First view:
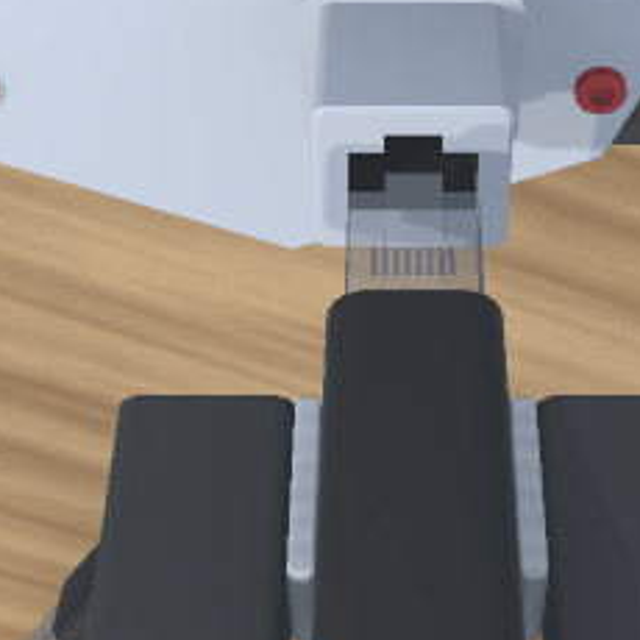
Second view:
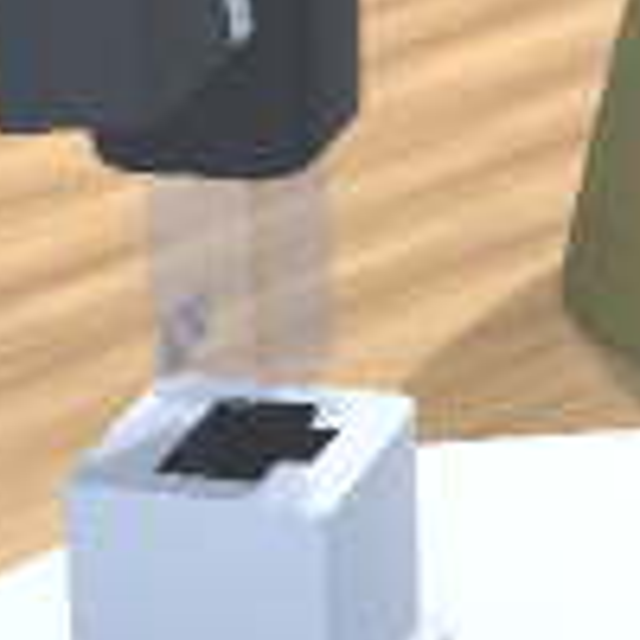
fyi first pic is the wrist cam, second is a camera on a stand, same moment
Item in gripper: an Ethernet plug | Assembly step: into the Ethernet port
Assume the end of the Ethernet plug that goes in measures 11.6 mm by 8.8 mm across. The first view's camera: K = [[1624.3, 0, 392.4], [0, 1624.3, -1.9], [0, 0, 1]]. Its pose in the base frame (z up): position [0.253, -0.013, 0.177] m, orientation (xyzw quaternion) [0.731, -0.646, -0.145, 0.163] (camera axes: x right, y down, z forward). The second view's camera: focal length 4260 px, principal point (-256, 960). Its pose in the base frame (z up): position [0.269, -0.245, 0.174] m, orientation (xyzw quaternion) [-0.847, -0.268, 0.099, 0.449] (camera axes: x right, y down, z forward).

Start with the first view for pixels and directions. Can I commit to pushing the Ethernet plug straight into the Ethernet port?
Yes. It's lined up and straight, so guide it straight in.
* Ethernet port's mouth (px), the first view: (412, 181)
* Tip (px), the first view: (413, 217)
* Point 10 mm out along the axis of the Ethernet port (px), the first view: (413, 259)
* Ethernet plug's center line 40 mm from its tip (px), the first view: (417, 615)
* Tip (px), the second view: (238, 367)
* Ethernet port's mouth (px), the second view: (239, 438)
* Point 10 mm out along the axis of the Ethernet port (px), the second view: (233, 289)
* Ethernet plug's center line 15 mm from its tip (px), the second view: (228, 137)
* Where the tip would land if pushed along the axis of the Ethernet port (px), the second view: (241, 438)
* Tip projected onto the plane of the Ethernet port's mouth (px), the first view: (412, 181)
